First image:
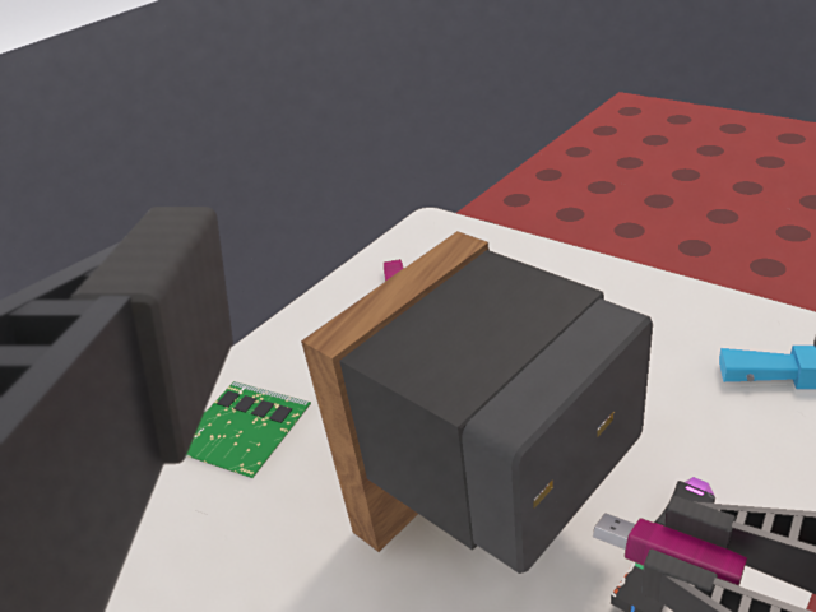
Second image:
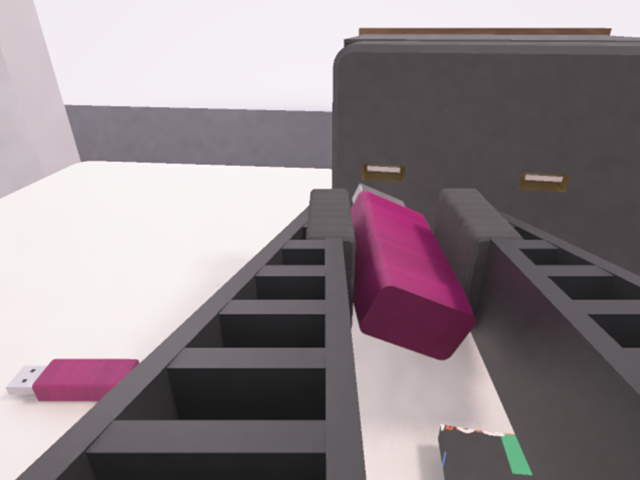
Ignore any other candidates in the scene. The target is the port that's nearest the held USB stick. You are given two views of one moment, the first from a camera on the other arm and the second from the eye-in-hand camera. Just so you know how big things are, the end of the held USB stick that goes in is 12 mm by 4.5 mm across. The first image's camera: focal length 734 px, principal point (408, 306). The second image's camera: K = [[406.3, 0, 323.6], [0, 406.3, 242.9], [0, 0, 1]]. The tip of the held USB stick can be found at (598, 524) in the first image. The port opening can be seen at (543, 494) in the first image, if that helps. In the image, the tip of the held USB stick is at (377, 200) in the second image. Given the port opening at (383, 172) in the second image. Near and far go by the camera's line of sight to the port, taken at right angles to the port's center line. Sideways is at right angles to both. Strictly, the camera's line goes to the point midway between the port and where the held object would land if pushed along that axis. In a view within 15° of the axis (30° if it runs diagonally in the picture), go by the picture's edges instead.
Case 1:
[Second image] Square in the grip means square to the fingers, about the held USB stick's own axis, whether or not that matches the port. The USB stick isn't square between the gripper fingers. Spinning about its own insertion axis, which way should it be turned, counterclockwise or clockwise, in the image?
counterclockwise

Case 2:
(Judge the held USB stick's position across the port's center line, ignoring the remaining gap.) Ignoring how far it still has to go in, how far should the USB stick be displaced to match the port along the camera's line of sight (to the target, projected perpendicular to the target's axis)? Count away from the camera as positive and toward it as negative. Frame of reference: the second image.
+1 mm

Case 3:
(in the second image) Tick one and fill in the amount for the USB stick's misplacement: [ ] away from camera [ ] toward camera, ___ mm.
Toward camera, 1 mm

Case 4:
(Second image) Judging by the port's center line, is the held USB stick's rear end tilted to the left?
No

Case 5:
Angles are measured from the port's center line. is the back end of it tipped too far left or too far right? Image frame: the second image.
right

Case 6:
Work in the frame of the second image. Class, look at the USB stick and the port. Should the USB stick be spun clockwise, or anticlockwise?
anticlockwise

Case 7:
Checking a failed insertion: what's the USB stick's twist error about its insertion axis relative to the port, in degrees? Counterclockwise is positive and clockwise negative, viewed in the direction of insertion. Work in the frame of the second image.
-24°

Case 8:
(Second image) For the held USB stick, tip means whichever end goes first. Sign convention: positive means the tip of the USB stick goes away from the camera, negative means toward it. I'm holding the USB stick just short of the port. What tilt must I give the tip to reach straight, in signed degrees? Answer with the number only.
-2
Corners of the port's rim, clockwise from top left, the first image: (552, 479), (552, 488), (533, 509), (533, 500)
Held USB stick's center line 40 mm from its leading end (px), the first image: (715, 569)
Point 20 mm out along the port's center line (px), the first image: (589, 521)
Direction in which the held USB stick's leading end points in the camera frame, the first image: [-0.84, -0.22, 0.49]
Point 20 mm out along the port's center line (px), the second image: (378, 197)
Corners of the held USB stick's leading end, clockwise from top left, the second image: (359, 182), (403, 201), (394, 216), (351, 198)
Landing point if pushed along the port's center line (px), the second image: (383, 170)
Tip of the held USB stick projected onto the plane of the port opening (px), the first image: (543, 492)

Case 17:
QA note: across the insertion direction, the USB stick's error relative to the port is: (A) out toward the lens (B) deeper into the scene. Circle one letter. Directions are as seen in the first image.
A

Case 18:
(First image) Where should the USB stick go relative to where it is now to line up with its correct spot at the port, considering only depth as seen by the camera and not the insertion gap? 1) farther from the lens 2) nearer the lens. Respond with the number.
1
